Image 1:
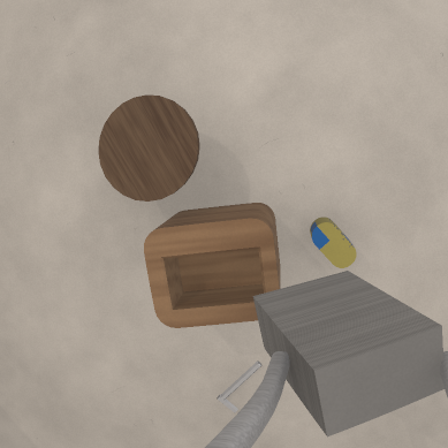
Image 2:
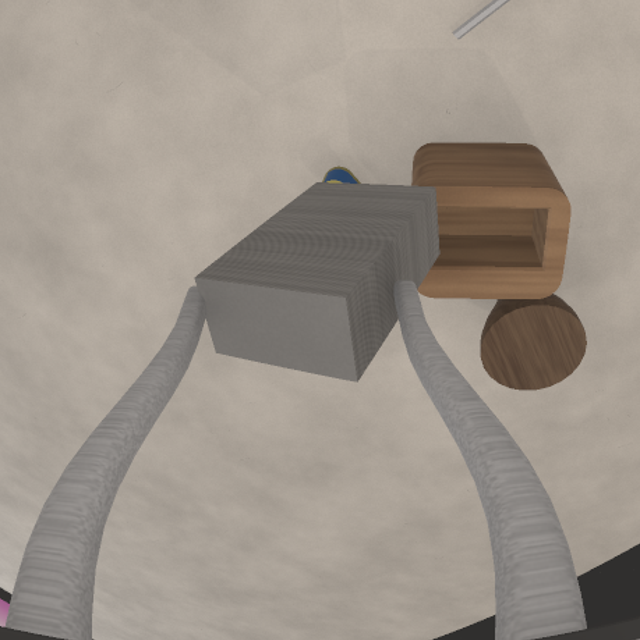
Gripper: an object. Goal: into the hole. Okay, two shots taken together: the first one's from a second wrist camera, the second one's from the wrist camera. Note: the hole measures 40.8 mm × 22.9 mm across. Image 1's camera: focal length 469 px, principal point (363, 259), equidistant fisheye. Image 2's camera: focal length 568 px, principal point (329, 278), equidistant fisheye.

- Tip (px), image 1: (306, 309)
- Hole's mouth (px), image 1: (213, 280)
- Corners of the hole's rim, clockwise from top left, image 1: (162, 259), (258, 249), (264, 301), (172, 310)
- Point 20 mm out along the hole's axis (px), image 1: (206, 296)
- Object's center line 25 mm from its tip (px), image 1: (330, 331)
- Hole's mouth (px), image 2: (488, 239)
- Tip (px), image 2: (377, 217)
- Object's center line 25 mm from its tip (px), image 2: (345, 251)
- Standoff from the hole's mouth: 9.8 mm
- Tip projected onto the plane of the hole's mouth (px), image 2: (379, 204)
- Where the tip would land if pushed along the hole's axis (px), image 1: (305, 300)

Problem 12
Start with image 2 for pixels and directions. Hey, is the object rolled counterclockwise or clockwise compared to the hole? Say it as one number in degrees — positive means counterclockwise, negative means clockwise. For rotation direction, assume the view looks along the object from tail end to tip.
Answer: 4

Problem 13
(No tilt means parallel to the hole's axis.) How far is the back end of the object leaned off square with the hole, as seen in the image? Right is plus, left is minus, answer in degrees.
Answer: -17°

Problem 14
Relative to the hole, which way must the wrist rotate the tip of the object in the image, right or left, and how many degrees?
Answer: Left, 17 degrees

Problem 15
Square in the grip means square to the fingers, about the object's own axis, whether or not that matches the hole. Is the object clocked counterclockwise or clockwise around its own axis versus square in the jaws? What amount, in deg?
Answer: 7° counterclockwise

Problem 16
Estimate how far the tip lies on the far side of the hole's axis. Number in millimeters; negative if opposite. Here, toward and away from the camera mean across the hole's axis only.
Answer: -14.1

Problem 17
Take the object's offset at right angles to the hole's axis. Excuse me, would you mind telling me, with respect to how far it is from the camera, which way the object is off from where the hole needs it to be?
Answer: Too near the camera
